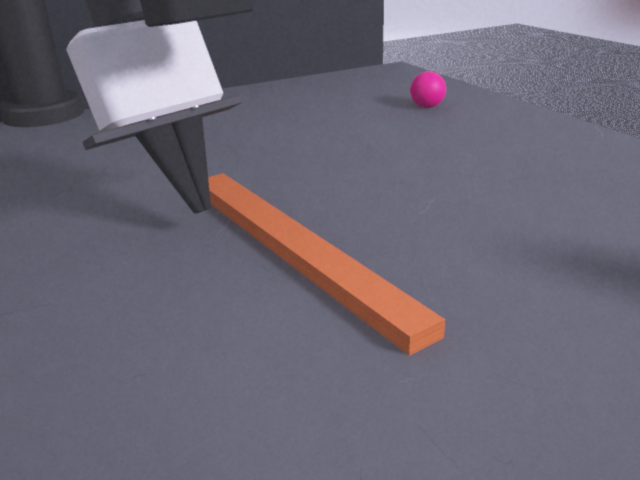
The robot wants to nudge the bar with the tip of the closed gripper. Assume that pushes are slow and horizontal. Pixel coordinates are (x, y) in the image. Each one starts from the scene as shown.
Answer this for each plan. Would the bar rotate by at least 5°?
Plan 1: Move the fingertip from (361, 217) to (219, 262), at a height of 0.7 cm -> Yes
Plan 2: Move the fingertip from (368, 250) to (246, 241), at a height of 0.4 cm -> No
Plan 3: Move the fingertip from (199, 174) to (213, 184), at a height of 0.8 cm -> No
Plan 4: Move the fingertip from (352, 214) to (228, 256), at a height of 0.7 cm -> Yes
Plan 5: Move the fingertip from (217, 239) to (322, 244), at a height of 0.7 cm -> No
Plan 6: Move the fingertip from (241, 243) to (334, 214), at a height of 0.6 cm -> Yes
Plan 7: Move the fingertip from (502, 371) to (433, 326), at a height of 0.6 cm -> No
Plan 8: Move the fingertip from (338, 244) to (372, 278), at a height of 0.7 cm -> No
